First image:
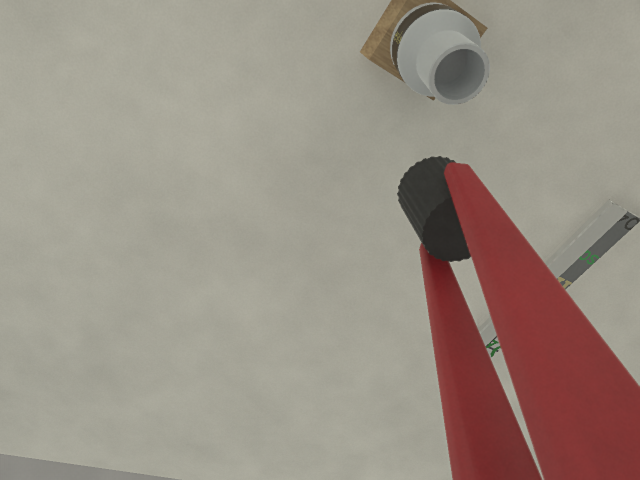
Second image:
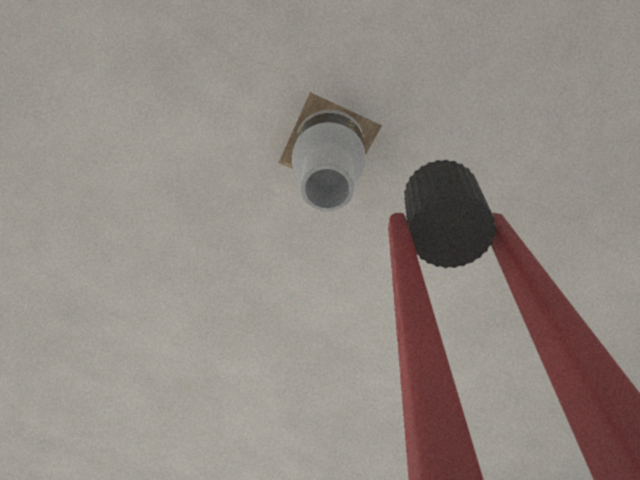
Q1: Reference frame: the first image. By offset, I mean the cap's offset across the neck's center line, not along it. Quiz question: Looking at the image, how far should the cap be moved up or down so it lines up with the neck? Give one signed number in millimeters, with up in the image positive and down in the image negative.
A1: +38 mm
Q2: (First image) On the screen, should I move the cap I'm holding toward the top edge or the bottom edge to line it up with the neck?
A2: top
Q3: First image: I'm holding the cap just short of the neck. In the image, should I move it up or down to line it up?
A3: up
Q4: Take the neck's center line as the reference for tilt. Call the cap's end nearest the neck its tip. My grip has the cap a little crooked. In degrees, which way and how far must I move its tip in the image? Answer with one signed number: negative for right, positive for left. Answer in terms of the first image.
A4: -5°
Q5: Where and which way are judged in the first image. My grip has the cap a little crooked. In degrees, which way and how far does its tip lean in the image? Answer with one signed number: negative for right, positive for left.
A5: 5°
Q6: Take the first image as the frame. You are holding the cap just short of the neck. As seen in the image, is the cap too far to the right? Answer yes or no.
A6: No
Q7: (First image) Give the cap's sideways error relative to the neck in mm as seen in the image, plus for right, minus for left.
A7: -4 mm
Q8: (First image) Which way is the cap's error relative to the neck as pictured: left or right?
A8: Left
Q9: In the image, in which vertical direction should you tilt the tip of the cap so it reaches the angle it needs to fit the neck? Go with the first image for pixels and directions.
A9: Up
